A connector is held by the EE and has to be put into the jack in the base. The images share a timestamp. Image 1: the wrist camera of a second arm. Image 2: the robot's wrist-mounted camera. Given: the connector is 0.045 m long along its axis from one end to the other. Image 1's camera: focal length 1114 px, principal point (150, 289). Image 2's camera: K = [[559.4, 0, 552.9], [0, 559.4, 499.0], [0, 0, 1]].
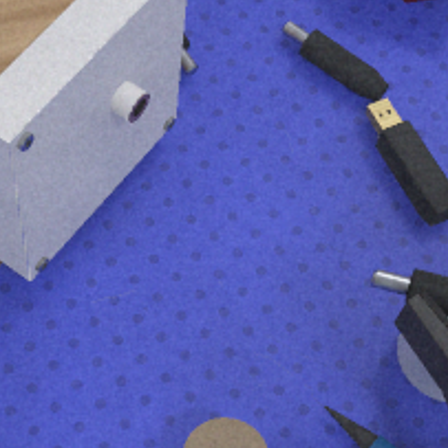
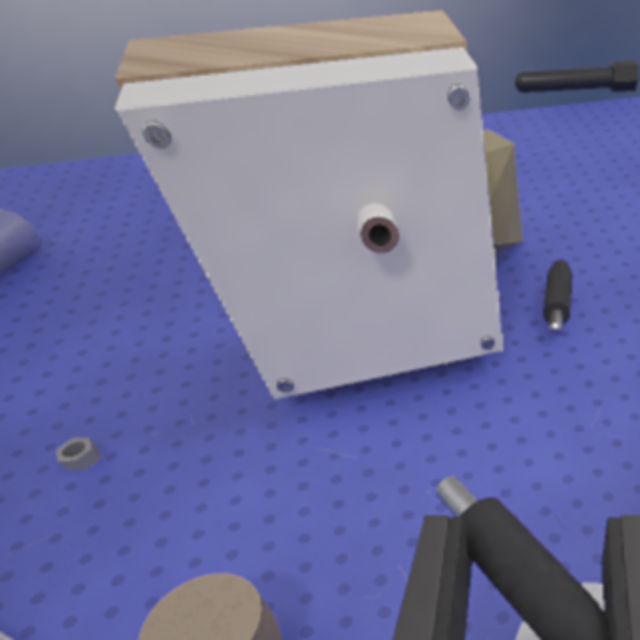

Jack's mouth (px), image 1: (139, 107)
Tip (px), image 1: (372, 277)
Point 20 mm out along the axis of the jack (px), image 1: (193, 143)
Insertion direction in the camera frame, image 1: [-0.80, -0.56, 0.23]
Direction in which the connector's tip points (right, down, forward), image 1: [-0.96, -0.26, 0.11]
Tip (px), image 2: (445, 485)
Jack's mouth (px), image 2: (380, 235)
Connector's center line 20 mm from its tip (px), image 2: (506, 552)
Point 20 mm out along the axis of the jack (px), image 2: (391, 274)
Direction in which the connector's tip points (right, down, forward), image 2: [-0.63, -0.61, 0.48]
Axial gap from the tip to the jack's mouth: 84.5 mm
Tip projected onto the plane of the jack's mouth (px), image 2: (382, 259)
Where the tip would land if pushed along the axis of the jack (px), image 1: (136, 122)
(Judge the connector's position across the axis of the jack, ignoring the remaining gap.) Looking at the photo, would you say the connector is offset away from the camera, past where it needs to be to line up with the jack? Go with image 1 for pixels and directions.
Yes
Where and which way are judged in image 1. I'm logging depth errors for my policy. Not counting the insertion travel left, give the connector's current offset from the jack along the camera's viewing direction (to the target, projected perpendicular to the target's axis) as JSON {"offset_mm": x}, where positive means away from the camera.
{"offset_mm": 5.6}
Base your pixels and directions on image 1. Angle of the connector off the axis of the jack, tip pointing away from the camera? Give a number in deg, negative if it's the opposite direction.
-9
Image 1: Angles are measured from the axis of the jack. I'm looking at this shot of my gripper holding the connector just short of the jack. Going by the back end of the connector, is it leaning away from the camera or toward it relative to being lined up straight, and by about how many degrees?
Away from the camera, 9°
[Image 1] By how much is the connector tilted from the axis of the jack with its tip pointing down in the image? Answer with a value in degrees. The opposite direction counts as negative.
19
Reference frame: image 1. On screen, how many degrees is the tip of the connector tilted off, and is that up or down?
19°, down
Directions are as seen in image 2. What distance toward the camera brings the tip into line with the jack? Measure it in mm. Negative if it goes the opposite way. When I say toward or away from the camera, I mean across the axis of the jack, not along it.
6.8
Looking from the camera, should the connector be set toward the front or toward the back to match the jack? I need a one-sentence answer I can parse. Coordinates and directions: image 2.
It should be set toward the front.
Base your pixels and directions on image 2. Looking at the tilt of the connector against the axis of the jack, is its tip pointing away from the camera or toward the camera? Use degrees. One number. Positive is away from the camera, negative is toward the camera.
1
